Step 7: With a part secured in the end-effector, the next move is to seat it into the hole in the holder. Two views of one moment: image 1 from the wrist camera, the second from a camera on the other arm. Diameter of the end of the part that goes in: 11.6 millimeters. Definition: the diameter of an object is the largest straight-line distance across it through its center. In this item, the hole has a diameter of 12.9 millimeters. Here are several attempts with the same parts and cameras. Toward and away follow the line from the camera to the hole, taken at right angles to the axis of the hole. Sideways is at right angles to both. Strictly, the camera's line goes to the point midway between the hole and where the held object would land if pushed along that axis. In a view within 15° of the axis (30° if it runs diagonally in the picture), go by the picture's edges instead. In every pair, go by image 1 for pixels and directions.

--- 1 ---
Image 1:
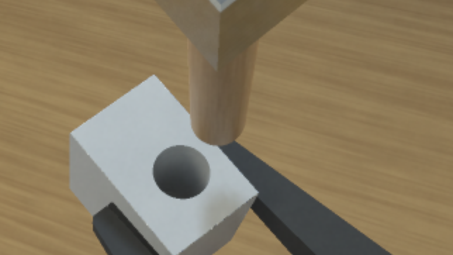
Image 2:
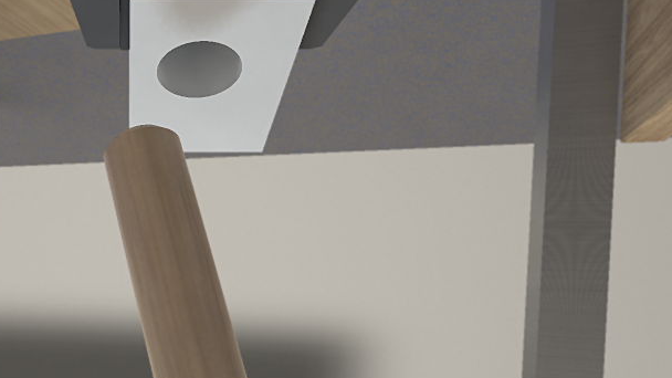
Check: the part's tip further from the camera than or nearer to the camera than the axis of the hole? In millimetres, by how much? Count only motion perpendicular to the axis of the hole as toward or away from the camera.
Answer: Further, 8 mm
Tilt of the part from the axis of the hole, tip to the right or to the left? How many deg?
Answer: Right, 5.6 deg
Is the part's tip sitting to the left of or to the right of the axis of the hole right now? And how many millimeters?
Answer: Right, 4 mm
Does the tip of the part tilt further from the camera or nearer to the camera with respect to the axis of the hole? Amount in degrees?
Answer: Further, 10.4 deg
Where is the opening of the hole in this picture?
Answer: (181, 171)
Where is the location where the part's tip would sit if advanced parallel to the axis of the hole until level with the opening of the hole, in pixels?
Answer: (209, 145)

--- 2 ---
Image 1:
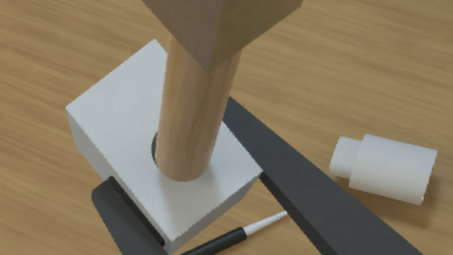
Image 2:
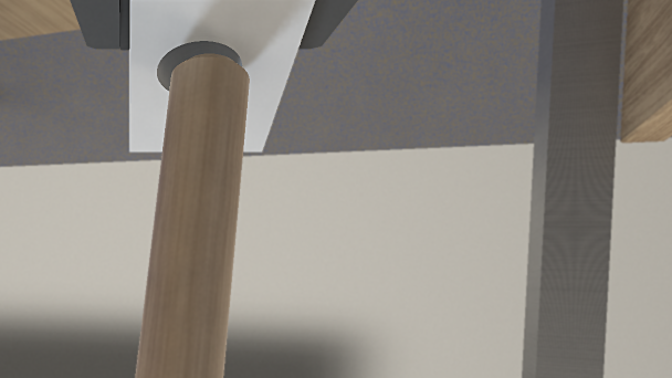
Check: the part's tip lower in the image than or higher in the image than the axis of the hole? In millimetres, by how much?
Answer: Lower, 2 mm
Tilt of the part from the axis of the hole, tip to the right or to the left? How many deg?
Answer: Left, 1.3 deg
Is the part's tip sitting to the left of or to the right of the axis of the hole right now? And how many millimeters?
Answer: 0 mm
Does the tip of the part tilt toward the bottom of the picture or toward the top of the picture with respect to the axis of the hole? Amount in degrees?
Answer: Down, 9.8 deg
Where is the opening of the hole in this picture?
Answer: (181, 149)
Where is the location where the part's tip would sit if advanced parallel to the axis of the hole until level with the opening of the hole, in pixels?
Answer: (181, 160)

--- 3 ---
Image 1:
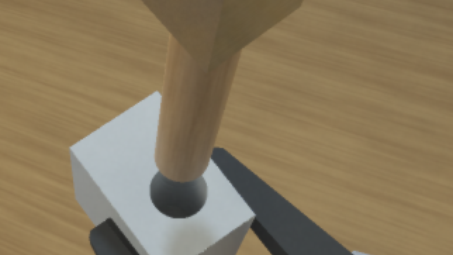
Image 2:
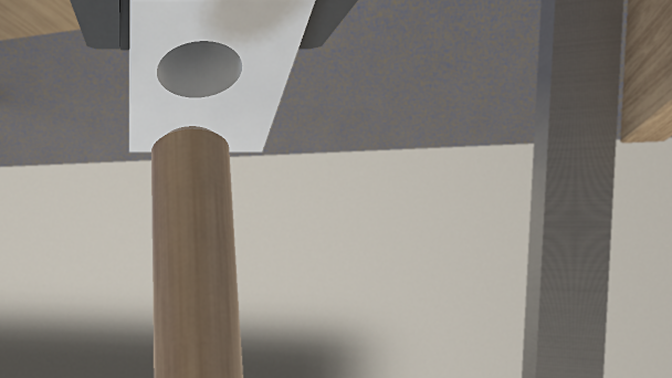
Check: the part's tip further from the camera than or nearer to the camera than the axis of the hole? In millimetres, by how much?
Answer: Further, 3 mm
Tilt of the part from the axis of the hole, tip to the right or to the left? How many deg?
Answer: Left, 0.1 deg
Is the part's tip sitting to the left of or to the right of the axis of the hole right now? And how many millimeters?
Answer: Left, 1 mm
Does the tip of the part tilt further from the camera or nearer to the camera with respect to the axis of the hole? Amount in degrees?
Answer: Nearer, 0.1 deg
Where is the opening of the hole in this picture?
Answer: (178, 190)
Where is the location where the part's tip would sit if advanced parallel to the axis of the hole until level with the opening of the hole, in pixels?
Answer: (177, 178)

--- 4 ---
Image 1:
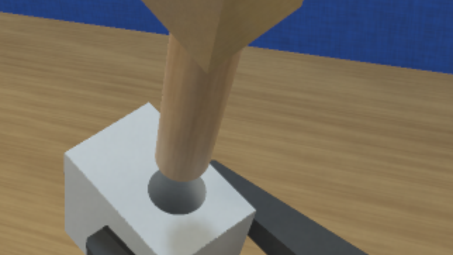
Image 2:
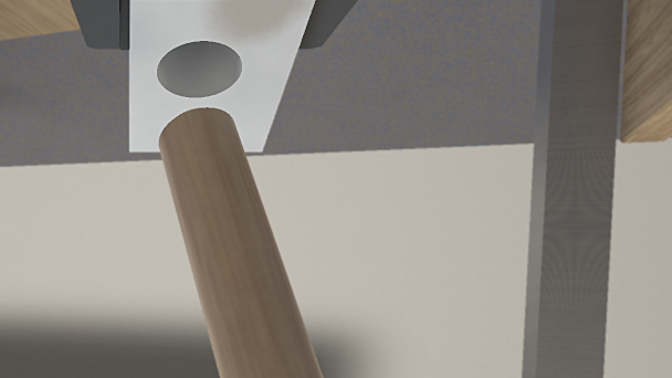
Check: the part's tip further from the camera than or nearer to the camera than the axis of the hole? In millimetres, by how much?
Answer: Further, 2 mm
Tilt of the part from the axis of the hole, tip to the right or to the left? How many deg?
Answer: Right, 0.1 deg
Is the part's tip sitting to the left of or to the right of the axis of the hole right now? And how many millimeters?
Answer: 0 mm
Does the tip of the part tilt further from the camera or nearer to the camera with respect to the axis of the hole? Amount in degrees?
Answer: Further, 13.3 deg
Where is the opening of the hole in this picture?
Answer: (177, 189)
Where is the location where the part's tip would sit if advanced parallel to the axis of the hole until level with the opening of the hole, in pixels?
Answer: (176, 184)

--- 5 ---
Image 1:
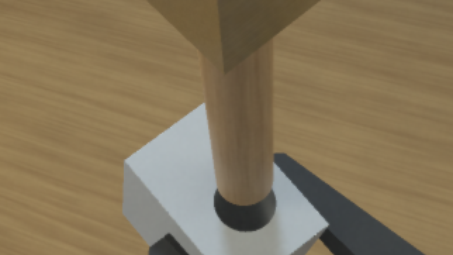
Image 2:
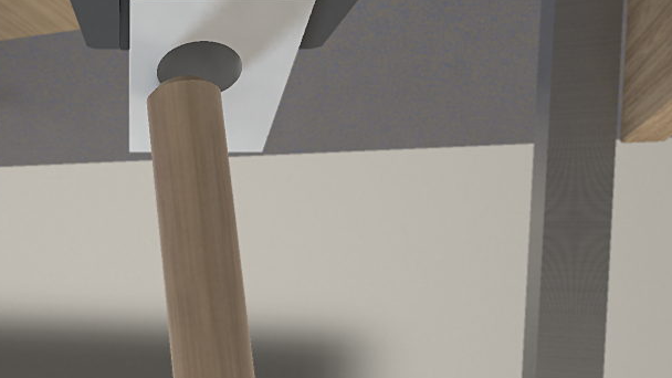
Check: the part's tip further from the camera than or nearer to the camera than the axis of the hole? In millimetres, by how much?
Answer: Further, 3 mm
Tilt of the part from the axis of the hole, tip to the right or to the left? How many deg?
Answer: Right, 11.3 deg
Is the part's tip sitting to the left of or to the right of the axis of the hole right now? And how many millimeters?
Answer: Left, 2 mm
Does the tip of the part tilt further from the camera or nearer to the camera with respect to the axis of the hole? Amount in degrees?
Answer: Nearer, 0.4 deg
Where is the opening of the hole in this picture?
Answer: (244, 202)
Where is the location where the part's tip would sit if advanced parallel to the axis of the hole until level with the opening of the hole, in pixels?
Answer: (244, 184)

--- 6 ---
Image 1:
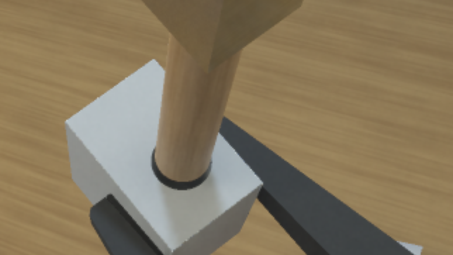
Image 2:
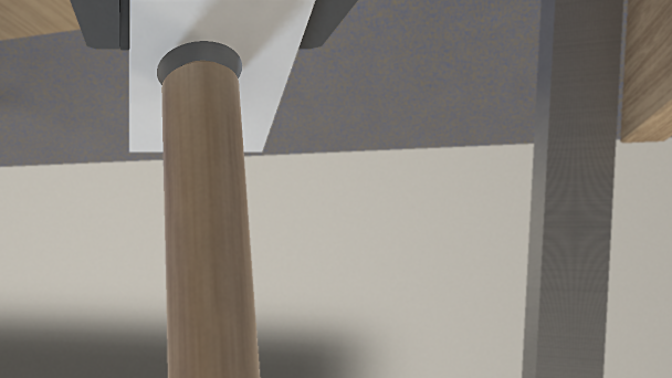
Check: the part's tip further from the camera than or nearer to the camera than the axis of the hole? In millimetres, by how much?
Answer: 0 mm
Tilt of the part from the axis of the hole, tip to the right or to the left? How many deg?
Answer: 0.0 deg
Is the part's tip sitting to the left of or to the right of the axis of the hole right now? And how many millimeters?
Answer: 0 mm
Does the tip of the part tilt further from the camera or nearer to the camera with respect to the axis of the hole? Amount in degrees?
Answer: 0.0 deg
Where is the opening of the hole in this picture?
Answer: (181, 161)
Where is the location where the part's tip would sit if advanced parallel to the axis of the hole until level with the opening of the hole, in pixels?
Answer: (181, 161)
